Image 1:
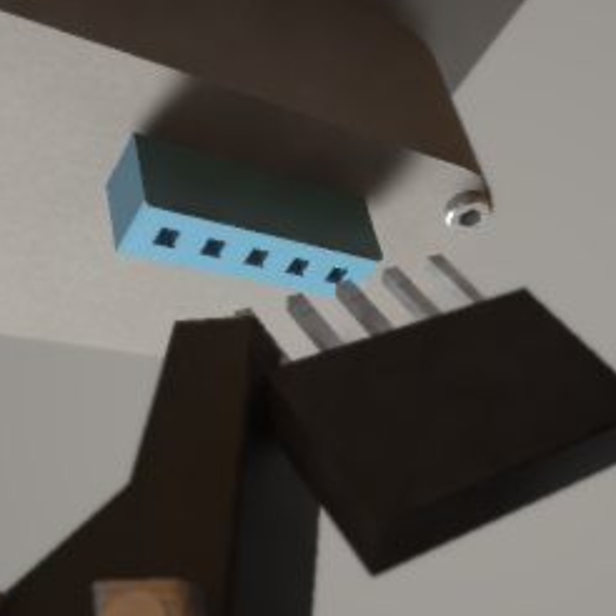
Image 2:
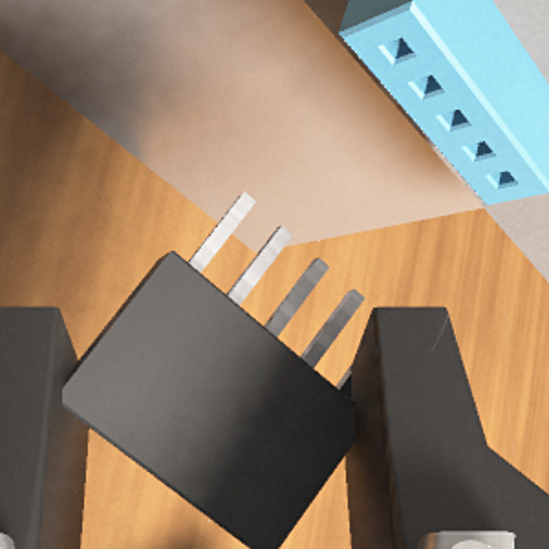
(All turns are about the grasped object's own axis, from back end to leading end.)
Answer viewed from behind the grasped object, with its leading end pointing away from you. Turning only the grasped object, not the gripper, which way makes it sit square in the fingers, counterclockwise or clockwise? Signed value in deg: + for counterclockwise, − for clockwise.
+19
